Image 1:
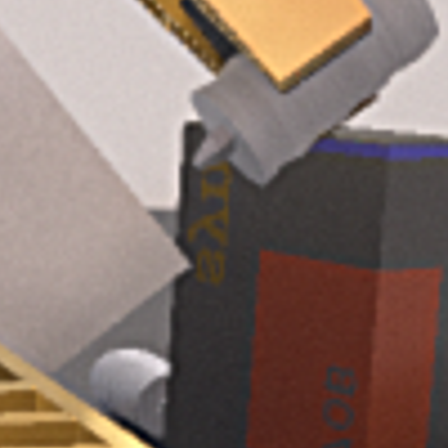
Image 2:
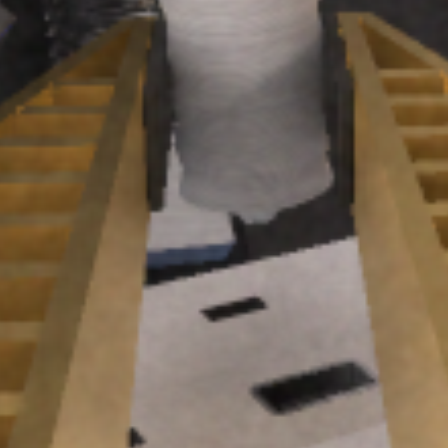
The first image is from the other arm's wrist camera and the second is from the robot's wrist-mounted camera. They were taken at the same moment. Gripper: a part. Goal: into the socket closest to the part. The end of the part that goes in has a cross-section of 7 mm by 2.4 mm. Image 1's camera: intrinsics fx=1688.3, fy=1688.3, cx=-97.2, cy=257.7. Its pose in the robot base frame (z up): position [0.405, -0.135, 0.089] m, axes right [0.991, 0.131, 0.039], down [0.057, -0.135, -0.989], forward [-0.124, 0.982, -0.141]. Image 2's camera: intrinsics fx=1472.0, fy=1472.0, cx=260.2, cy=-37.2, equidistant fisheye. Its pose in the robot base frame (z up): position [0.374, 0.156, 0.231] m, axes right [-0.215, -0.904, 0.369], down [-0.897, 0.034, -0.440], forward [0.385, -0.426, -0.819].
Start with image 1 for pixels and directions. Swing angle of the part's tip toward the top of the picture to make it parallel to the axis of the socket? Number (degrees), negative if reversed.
0.6

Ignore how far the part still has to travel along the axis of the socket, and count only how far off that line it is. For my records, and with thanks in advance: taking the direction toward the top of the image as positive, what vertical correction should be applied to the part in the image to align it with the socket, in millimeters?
+4.8 mm

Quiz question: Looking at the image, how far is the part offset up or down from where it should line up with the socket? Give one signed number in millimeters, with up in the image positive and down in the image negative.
-4.8 mm

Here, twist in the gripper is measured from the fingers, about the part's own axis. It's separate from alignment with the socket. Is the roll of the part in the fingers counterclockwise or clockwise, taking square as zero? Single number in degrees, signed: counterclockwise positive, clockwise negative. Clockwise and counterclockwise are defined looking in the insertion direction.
5.8

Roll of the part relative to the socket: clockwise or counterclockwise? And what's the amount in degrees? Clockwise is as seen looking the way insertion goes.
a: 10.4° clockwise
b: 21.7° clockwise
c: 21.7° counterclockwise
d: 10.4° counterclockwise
b

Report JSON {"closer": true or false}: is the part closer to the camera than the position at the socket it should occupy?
{"closer": true}

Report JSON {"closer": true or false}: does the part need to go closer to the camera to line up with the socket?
{"closer": false}

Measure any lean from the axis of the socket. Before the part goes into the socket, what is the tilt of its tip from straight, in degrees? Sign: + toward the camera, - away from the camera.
+5.5°

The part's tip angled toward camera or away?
toward
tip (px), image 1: x=196, y=164
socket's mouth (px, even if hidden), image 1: x=116, y=179
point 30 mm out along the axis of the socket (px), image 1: x=301, y=33
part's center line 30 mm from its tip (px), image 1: x=381, y=14
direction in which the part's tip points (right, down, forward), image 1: [-0.78, 0.63, 0.02]
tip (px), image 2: x=258, y=220
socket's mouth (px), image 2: x=234, y=308
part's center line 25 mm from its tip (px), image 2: x=243, y=30
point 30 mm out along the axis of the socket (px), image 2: x=236, y=77
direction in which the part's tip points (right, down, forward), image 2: [0.07, 0.94, 0.33]
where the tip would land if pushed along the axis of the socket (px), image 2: x=257, y=284
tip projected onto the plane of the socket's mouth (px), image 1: x=140, y=208
